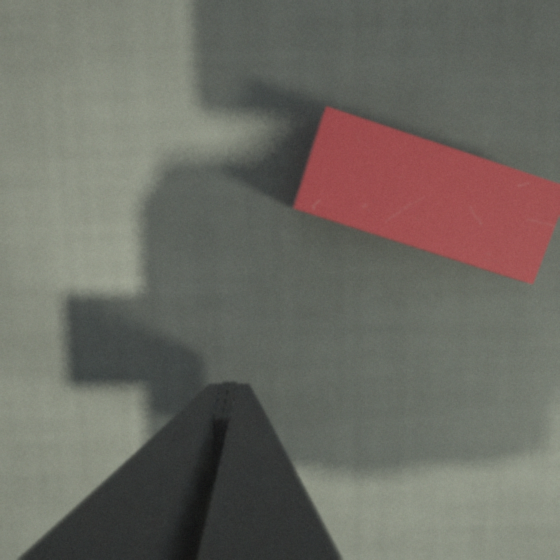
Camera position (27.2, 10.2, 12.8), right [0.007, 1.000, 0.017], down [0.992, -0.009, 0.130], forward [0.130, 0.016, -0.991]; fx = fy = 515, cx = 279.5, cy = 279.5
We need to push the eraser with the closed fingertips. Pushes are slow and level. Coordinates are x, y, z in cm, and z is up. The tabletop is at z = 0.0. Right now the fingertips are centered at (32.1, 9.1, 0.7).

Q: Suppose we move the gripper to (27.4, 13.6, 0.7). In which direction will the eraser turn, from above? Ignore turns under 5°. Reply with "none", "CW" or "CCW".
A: none

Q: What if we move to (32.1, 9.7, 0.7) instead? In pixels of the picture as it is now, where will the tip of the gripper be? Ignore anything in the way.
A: (254, 413)
